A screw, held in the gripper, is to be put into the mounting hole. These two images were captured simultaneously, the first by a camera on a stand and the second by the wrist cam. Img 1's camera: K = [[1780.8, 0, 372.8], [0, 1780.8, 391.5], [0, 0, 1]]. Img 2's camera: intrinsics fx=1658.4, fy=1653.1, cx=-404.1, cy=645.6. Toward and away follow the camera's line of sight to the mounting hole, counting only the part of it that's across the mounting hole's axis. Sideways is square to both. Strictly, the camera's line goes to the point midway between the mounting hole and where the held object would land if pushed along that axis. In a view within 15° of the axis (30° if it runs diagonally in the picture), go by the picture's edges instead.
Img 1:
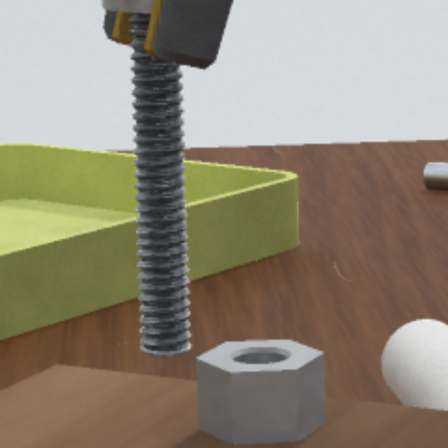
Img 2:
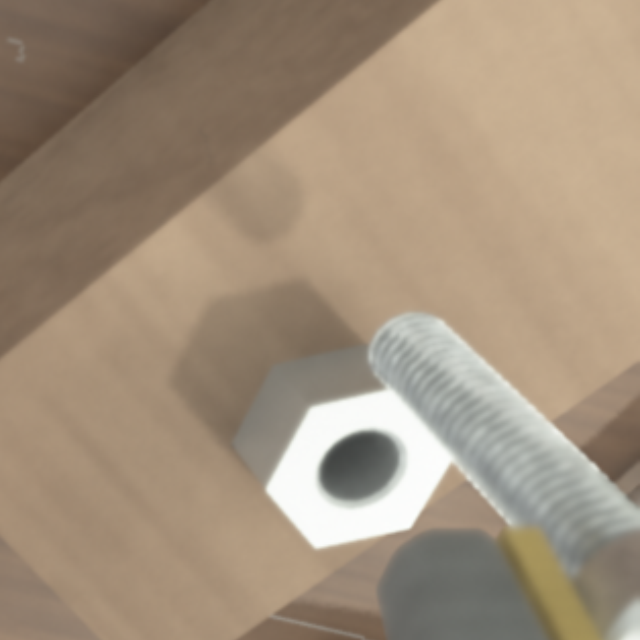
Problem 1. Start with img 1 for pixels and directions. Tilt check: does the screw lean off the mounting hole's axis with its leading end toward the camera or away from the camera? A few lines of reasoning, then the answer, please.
If it were straight, the screw would be seen about 74° from end-on
It's seen about 72° from end-on
Its rear end leans 74 - 72 = 2° toward the camera, so its leading end points away from the camera
Final answer: away
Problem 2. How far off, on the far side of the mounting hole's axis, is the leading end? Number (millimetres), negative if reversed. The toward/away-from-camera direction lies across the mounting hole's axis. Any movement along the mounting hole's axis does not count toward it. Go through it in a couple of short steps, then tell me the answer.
Img 1: leading end at (165, 349), mounting hole at (260, 355)
Img 2: leading end at (405, 345), mounting hole at (361, 469)
Let g be the gap along the axis, d the offset away from img 1's camera, and s the offset to the right in img 1
s ≈ -11.1 mm
In img 1 it looks 1.0 mm out along the axis: 0.96 g + 0.27 d + 0.01 s = 1.0
In img 2 it looks -5.5 mm out along the axis: 0.58 g + 0.73 d + 0.37 s = -5.5
Solving: g = 2.2 mm, d = -3.6 mm
Final answer: -3.6
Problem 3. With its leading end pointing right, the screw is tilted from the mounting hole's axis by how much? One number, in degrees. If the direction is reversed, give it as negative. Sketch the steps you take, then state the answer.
Leading end at (165, 349)
30 mm back along its center line: (157, 93)
If it were straight, that would be at (153, 91)
The difference has a component of 4.2 px right
At about 9.03 px/mm, that's 4.2 / 9.03 = 0.5 mm
Its rear end leans asin(0.5 / 30) = 1° that way, so its leading end points left
Final answer: -1
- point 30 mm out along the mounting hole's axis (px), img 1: (252, 103)
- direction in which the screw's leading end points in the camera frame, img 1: [-0.01, 0.94, 0.33]
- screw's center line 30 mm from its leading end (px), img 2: (582, 527)
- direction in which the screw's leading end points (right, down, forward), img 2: [0.04, -0.53, 0.85]
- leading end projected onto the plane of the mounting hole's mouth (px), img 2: (394, 335)
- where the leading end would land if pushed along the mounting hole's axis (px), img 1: (166, 367)
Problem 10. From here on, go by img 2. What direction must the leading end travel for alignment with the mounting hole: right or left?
left
